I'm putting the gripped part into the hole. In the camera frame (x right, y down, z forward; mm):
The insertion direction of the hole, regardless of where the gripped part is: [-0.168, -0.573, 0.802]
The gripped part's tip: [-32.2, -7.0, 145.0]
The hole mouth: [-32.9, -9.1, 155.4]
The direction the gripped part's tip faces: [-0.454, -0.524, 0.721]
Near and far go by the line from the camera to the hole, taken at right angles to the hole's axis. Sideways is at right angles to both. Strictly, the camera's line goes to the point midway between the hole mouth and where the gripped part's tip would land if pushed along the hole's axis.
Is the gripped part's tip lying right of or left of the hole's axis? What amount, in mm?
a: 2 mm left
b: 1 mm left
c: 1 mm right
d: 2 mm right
a
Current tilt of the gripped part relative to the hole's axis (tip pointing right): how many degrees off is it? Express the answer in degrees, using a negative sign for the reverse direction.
-17.2
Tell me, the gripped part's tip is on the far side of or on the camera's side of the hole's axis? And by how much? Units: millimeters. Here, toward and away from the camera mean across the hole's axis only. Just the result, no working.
4 mm to the camera's side
